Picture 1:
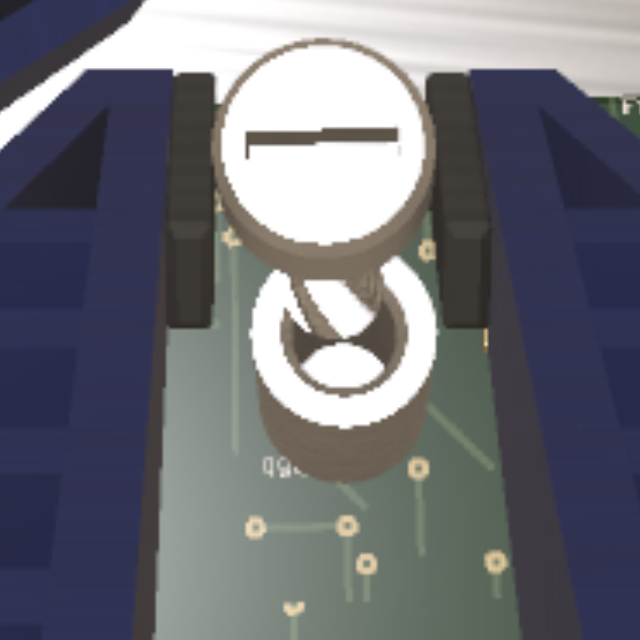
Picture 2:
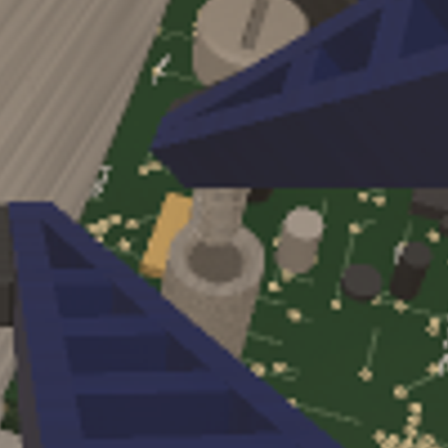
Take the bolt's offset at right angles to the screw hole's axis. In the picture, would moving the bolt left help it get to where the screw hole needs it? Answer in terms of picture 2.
No
